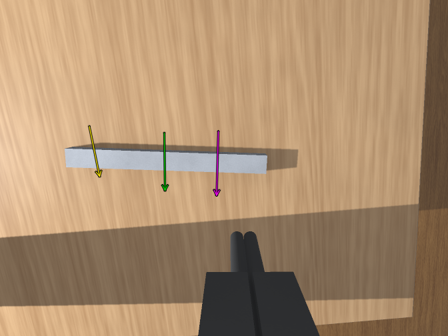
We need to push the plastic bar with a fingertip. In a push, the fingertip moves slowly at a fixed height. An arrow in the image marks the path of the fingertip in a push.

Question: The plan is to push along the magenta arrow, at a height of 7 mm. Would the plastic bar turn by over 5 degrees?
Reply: Yes

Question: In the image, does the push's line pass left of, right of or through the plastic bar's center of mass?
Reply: Right of it

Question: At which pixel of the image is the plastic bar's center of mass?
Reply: (168, 160)

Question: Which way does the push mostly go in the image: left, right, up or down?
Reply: down

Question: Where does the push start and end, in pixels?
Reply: From (218, 131) to (216, 195)
